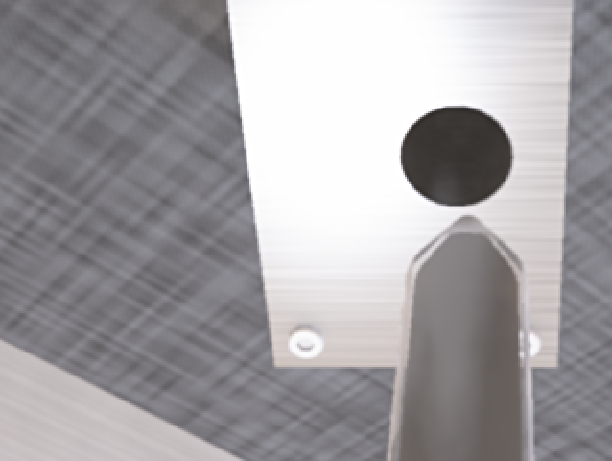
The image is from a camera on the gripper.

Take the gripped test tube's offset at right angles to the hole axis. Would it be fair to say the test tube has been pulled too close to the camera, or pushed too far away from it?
pulled

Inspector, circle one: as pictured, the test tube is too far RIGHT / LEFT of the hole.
Right

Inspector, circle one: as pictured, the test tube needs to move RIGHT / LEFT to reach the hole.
Left

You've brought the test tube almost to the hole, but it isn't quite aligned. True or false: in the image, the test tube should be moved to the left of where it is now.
True
